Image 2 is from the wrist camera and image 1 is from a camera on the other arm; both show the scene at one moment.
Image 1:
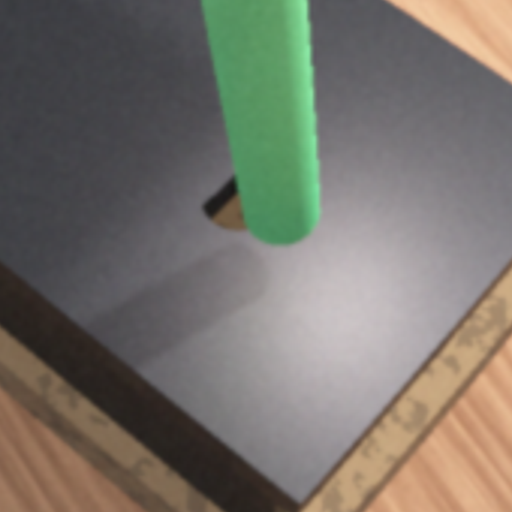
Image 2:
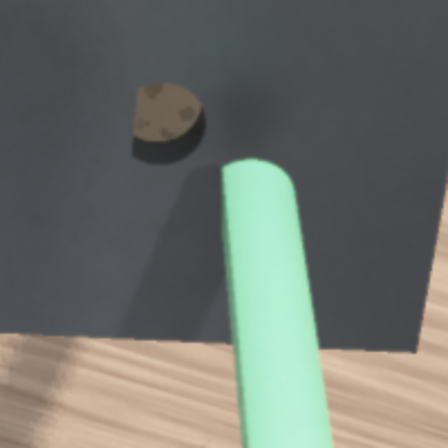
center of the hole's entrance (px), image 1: x=237, y=199
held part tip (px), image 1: x=281, y=210
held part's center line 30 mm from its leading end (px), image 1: x=260, y=50
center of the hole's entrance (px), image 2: x=160, y=124
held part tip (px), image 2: x=248, y=197
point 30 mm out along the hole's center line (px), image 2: x=184, y=300
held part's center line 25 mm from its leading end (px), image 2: x=272, y=410
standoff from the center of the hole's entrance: 8.4 mm
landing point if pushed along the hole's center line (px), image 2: x=238, y=154
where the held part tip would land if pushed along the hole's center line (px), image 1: x=275, y=252
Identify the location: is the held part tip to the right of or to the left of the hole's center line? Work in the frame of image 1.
right
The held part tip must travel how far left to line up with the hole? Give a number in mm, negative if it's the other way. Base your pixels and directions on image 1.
4.5
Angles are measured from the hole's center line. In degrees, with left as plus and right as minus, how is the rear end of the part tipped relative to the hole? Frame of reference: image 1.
+6°
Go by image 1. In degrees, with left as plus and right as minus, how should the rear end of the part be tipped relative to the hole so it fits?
-6°
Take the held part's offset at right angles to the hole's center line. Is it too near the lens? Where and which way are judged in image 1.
Yes
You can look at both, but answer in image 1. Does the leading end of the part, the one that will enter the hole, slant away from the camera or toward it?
away
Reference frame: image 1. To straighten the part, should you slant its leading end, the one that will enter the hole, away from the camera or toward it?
toward
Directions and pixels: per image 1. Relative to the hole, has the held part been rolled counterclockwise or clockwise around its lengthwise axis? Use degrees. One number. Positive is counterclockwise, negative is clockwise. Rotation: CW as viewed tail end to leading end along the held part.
6
